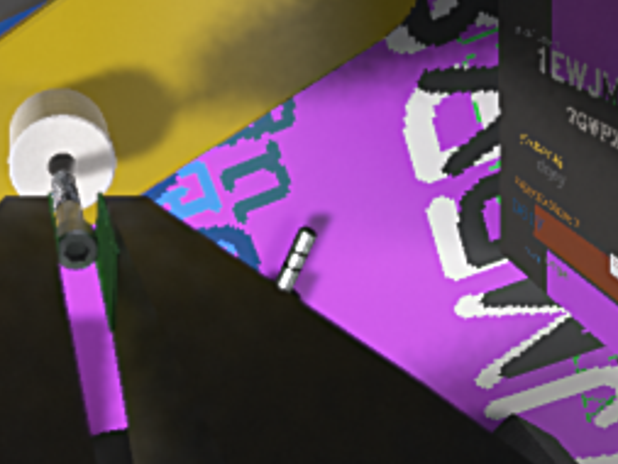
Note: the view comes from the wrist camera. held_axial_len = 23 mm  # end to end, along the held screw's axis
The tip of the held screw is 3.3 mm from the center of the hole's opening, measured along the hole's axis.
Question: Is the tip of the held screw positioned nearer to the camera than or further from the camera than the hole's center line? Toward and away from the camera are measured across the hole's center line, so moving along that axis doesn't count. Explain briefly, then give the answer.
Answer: Tip at (63, 180), hole at (62, 166)
Gap along the axis ≈ 3.3 mm
Pushed straight in, it lands at (62, 172)
Its miss has a component of 6.1 px further from the camera
Scale that way ≈ 5.6 px/mm
Offset = 6.1 / 5.6 = 1.1 mm
Answer: Further
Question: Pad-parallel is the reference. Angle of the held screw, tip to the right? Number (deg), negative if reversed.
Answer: -1
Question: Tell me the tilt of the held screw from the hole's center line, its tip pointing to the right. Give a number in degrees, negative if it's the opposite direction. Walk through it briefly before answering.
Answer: Tip at (63, 180)
20 mm back along its center line: (74, 241)
If it were straight, that would be at (72, 241)
The difference has a component of 2.8 px to the right
At about 7.36 px/mm, that's 2.8 / 7.36 = 0.4 mm
Its rear end leans asin(0.4 / 20) = 1° that way, so its tip points to the left
Answer: -1
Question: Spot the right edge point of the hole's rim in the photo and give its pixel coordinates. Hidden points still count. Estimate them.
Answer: (77, 164)
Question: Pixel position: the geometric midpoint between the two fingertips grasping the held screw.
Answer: (73, 226)
